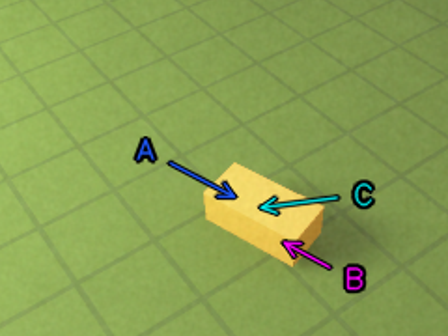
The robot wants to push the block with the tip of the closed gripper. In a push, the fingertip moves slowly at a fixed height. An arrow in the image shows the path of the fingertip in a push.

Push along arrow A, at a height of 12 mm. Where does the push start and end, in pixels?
From (170, 163) to (234, 196)

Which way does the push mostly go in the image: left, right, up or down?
right

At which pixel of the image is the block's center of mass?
(262, 213)

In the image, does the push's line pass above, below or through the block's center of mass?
Through it

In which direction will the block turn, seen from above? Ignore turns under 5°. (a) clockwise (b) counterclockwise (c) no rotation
c
